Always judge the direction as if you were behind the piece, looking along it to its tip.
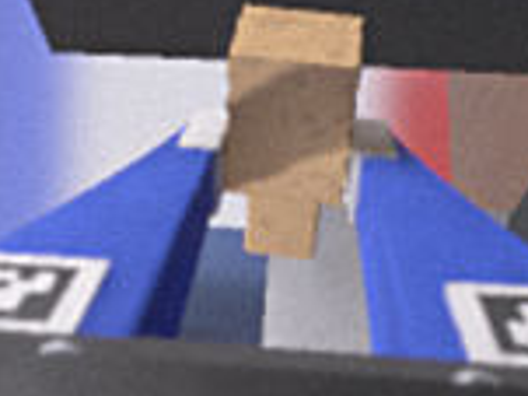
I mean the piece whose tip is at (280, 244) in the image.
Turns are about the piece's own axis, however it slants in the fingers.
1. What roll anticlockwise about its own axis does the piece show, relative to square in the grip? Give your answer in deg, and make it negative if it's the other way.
-4
